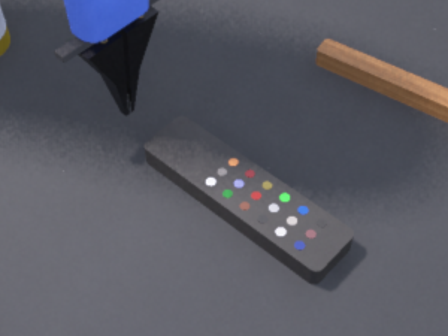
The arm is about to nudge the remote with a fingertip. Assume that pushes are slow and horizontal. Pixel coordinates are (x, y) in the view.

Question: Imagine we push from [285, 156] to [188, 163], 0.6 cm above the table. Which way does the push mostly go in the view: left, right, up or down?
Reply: left

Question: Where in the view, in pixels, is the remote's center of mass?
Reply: [243, 194]

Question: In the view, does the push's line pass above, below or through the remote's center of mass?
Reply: Above it

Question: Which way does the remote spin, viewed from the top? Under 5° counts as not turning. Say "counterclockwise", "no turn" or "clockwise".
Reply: counterclockwise
